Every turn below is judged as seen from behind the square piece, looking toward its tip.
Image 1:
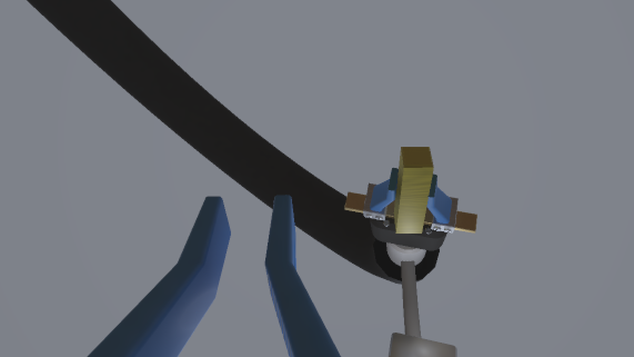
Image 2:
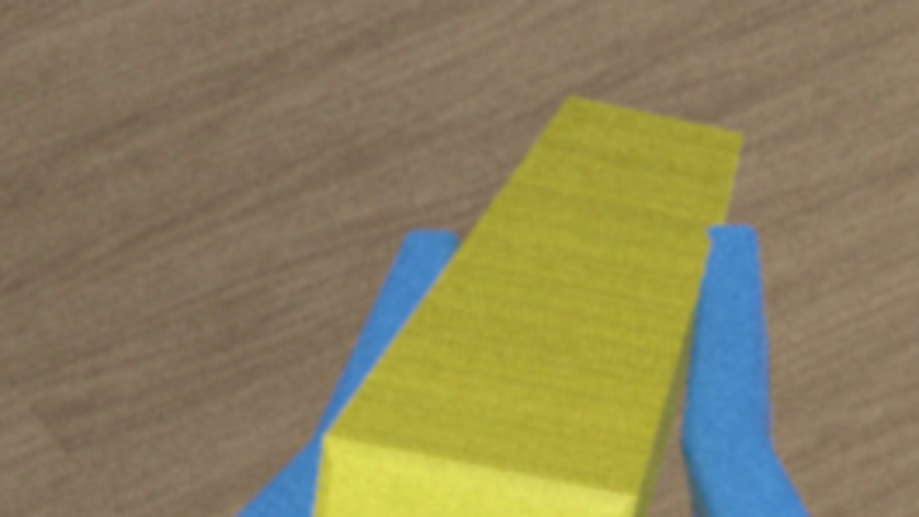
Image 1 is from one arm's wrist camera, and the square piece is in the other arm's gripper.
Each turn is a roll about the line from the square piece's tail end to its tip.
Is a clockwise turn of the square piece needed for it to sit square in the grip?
No
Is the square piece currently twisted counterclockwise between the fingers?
No
